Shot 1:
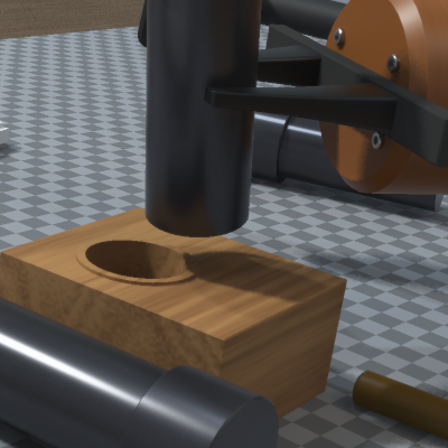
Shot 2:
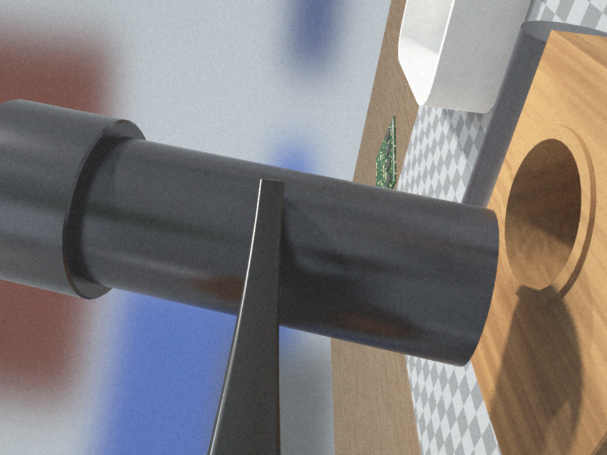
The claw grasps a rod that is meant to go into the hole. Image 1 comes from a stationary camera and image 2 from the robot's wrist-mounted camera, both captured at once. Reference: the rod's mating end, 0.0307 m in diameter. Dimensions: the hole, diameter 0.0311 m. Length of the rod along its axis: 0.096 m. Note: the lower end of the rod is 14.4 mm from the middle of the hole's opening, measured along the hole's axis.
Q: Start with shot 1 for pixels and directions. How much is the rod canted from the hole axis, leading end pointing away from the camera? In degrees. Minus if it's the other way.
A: +9

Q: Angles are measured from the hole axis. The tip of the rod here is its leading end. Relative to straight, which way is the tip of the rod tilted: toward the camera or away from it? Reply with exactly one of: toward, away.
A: away

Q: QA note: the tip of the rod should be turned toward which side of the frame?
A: Left

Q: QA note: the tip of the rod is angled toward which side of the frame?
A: Right

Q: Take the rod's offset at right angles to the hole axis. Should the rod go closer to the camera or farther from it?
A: Closer

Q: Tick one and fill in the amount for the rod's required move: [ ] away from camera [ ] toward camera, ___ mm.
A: Toward camera, 6.5 mm

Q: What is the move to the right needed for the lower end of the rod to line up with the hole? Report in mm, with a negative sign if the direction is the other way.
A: -15.5
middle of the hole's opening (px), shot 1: (137, 258)
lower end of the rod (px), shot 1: (196, 212)
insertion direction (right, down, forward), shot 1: [-0.11, 0.91, 0.40]
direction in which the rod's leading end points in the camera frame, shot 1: [0.01, 0.84, 0.54]
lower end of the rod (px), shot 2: (473, 287)
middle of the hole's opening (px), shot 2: (538, 214)
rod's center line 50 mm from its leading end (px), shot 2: (223, 233)
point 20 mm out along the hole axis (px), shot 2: (442, 204)
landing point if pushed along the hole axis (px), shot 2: (545, 294)
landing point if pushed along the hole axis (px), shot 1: (190, 258)

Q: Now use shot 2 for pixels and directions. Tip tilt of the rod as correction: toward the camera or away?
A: As correction, the tip should be tilted 9° away from the camera.

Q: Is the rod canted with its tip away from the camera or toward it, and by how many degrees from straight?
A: Tip toward the camera, 9°
